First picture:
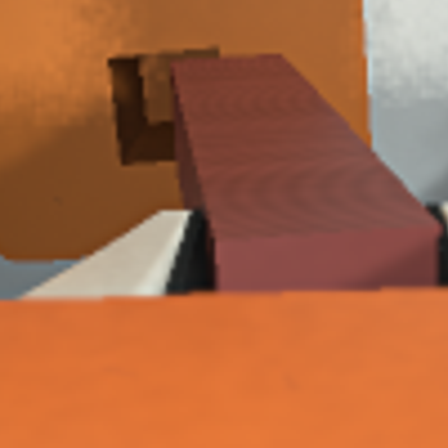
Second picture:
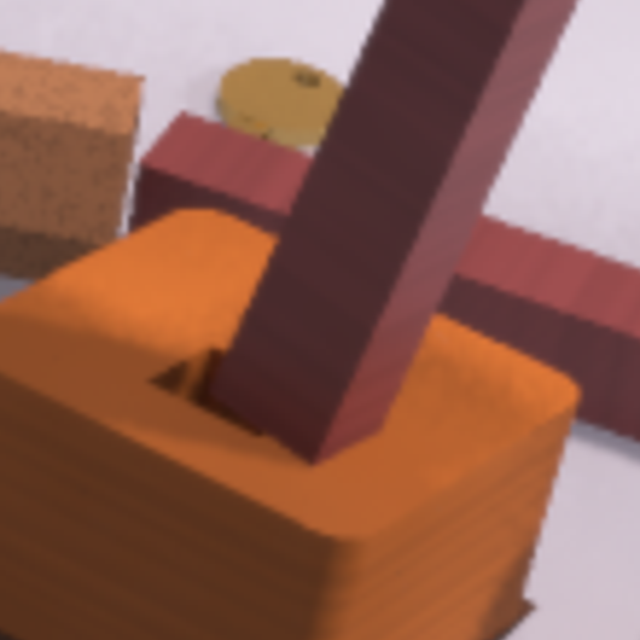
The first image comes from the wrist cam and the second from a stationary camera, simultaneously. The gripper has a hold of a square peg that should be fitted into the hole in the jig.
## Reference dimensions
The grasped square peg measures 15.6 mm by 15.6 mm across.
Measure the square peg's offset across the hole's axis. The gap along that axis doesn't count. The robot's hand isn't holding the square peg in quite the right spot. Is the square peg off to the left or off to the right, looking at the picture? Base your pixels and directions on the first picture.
It's off to the right.

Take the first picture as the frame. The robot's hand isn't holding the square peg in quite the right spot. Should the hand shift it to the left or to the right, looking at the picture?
It should shift it to the left.

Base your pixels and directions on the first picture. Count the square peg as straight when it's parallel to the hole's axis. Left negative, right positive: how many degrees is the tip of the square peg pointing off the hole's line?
-9.1°

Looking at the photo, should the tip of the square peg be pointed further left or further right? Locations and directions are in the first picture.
It should be pointed further right.
